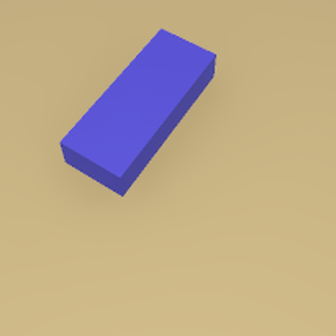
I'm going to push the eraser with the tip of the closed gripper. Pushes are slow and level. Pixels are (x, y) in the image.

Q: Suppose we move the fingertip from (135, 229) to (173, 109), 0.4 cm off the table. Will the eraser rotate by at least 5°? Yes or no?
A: No
